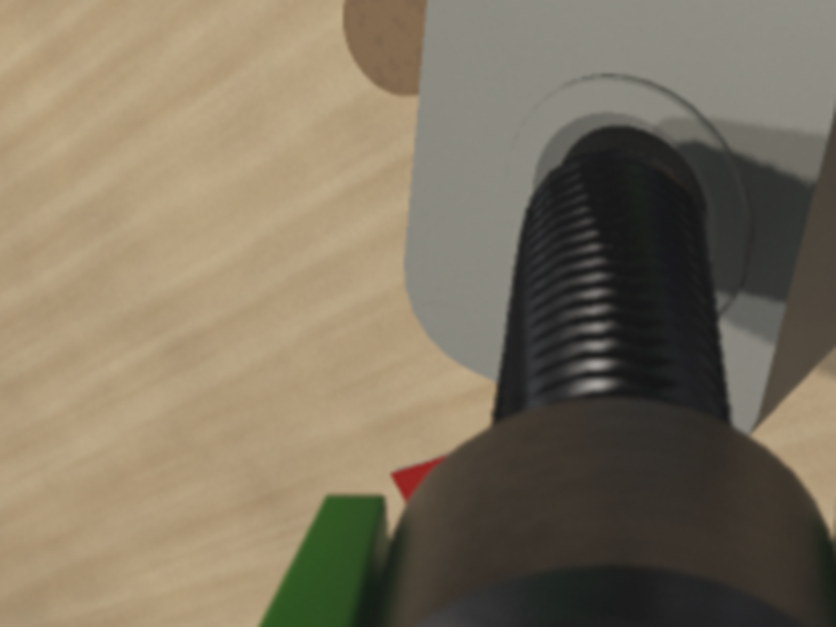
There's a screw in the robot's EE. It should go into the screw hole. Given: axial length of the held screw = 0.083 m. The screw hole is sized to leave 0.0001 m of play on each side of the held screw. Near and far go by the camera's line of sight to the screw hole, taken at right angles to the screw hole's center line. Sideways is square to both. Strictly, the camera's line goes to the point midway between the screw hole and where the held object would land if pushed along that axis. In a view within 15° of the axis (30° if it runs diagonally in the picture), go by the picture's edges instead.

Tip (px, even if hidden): (612, 234)
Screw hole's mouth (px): (621, 215)
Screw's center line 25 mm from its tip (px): (612, 340)
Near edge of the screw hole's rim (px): (683, 174)
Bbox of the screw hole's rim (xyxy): [546, 129, 700, 297]
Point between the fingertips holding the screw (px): (611, 591)
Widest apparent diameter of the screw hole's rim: 176 px
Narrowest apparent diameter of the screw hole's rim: 142 px
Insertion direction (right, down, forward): [0.49, -0.40, 0.78]
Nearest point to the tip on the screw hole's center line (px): (571, 248)
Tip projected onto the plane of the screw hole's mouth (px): (661, 201)
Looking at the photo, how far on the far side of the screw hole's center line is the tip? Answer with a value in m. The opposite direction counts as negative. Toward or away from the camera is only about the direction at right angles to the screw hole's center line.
-0.006
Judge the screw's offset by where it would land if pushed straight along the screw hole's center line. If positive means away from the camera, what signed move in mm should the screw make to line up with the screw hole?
+6 mm
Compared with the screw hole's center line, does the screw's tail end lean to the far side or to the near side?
Near side
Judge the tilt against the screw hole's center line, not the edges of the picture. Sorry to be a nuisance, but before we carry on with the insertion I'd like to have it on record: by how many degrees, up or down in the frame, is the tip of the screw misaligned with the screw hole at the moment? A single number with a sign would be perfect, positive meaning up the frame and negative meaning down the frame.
+19°
